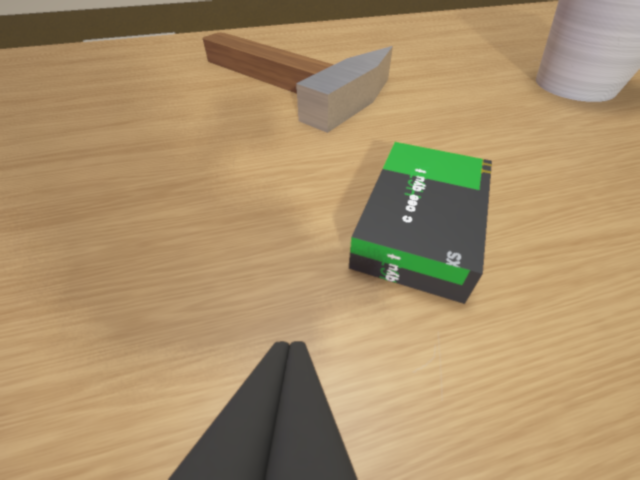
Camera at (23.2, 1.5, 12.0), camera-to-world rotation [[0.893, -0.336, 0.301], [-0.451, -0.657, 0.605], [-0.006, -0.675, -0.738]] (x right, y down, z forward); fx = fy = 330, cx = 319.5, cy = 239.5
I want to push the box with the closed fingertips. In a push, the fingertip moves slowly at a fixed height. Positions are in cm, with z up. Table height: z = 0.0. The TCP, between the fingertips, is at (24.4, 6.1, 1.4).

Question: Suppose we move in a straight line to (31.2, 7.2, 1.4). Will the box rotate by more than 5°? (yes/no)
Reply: yes
